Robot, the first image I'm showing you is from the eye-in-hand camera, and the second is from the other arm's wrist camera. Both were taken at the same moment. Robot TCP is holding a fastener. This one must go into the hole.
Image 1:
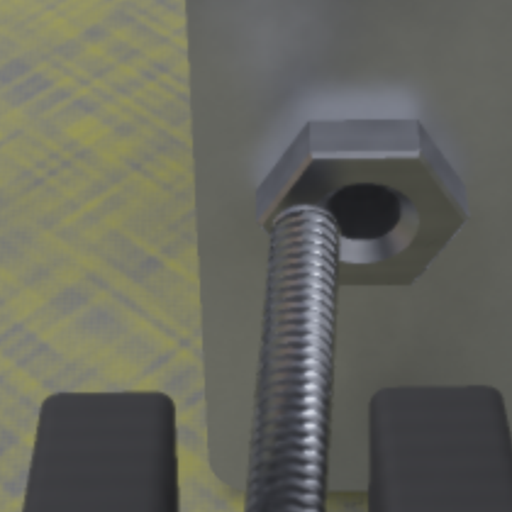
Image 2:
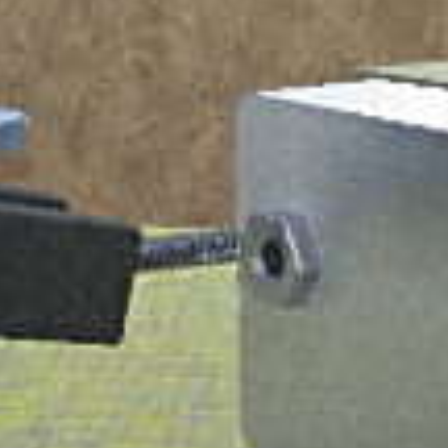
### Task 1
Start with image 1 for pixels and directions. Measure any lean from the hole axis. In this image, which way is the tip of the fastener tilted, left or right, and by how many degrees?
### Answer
Right, 4 degrees

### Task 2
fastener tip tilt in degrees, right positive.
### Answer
4

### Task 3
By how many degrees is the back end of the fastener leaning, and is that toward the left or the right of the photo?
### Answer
4°, toward the left.

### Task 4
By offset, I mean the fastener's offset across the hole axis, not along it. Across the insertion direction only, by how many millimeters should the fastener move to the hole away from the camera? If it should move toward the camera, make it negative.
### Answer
+2.4 mm

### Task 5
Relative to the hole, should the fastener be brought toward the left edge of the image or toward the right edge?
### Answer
It should be brought toward the right edge.

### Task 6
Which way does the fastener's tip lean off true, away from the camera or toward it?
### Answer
Away

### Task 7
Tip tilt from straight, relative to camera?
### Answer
3° away from the camera.
